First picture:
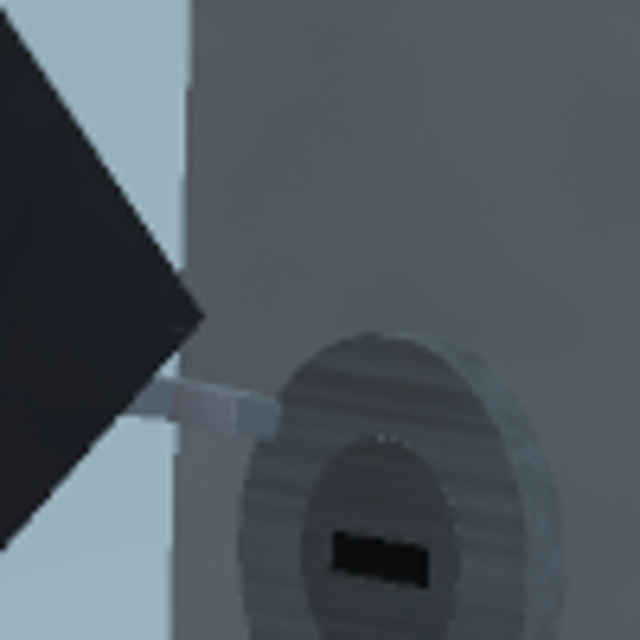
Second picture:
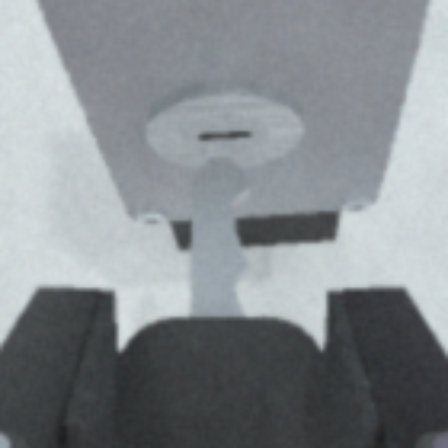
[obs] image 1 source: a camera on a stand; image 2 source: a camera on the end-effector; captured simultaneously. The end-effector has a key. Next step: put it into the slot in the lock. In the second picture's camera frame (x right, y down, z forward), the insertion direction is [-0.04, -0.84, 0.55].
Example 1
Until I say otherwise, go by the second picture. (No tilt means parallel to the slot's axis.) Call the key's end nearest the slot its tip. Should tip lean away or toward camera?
toward
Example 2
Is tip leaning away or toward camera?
away
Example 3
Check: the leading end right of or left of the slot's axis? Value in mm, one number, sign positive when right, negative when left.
-0.7
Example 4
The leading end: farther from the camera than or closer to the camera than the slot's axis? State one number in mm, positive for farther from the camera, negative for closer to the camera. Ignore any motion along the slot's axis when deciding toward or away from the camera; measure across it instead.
-8.8
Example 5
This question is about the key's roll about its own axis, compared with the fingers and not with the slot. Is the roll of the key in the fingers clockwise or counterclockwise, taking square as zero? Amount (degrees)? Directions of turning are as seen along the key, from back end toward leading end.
Counterclockwise, 1°
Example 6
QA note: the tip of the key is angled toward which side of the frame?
Right
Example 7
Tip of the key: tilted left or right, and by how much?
Right by 2°
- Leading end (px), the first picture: [265, 415]
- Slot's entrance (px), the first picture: [380, 559]
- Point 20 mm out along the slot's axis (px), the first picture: [118, 576]
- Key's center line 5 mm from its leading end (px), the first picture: [199, 404]
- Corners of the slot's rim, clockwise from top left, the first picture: [333, 529], [429, 547], [427, 589], [331, 571]
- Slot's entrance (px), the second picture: [224, 135]
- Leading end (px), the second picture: [221, 160]
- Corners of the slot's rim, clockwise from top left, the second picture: [198, 133], [250, 130], [251, 137], [199, 140]
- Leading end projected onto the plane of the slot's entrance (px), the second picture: [219, 109]
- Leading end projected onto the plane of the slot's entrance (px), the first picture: [382, 409]
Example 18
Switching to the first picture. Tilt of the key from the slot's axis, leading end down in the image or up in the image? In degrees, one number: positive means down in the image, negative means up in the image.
9
